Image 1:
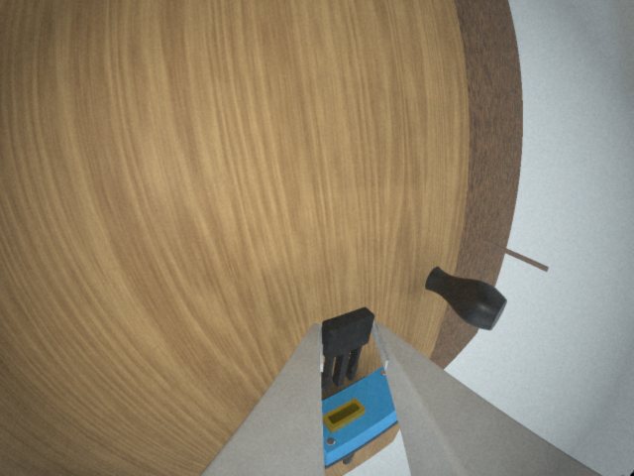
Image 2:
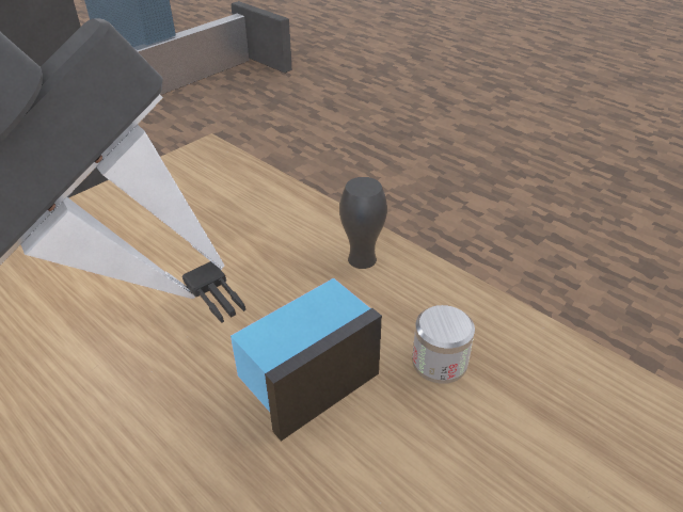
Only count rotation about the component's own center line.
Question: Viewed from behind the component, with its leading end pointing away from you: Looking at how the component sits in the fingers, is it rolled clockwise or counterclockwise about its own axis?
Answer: counterclockwise

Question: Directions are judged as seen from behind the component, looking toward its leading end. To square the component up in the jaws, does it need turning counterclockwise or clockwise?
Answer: clockwise

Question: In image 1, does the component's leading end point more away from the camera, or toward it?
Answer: away
